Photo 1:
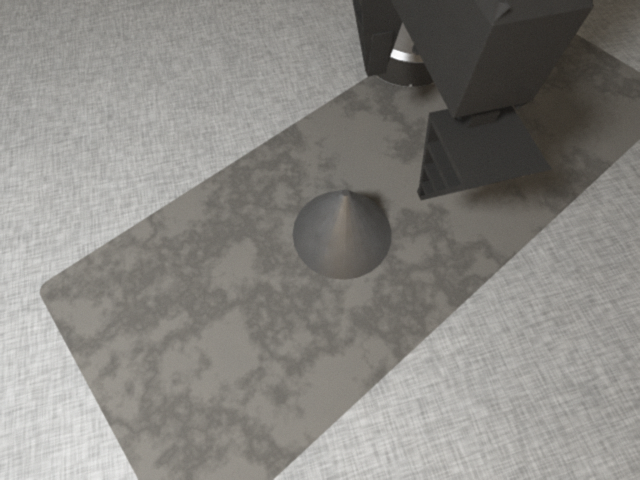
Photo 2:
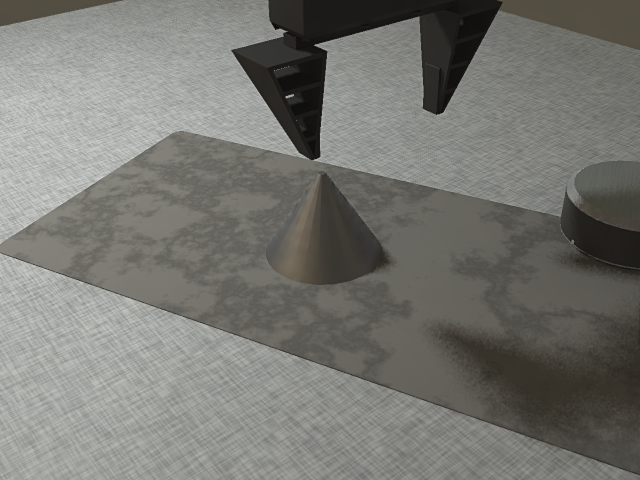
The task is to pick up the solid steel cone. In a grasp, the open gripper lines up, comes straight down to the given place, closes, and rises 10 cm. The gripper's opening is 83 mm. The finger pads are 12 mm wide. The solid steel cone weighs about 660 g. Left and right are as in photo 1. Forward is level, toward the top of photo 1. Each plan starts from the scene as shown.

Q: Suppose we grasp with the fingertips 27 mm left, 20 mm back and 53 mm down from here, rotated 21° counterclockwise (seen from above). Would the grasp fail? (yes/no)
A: yes

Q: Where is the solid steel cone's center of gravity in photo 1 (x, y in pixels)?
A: [342, 223]

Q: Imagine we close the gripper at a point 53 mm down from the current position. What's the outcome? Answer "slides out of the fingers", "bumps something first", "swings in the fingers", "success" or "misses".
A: misses

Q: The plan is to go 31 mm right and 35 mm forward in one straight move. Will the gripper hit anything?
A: No

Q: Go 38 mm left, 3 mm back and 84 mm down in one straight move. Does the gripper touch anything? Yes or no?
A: Yes

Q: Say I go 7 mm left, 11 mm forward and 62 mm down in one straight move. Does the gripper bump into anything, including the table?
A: No.
